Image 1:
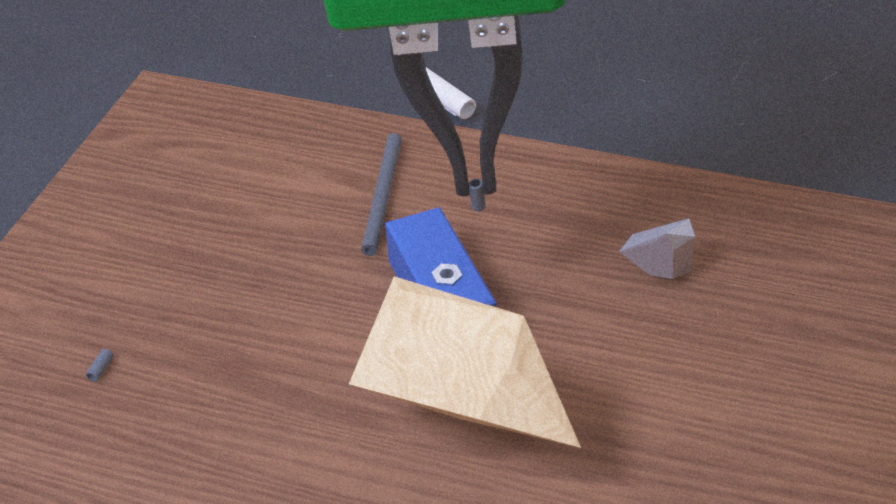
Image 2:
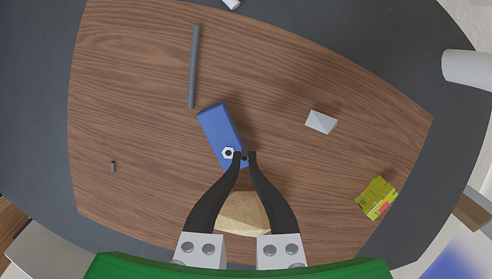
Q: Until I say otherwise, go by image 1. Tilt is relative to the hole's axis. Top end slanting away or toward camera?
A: toward
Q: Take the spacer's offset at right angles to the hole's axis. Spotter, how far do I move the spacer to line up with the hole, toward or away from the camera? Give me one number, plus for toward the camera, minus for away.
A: +13.7 mm
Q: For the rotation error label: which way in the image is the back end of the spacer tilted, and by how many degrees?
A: Left, 4°
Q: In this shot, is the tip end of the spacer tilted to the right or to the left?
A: It's tilted to the right.
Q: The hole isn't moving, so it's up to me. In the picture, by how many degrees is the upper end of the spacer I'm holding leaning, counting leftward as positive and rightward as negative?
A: 4°
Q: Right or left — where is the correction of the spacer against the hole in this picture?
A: Left
